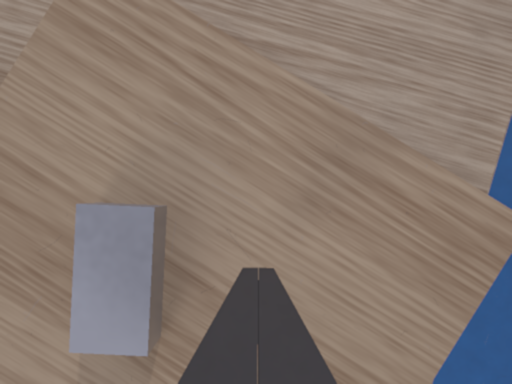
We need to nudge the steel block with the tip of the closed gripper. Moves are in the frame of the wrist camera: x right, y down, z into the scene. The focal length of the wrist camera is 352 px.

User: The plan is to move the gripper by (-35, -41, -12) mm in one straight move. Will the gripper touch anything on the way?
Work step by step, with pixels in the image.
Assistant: Path of the gripper's tip: (258, 273) to (173, 181)
Height above the table: 14 mm to 27 mm
Nothing is in the way.
Answer: No.
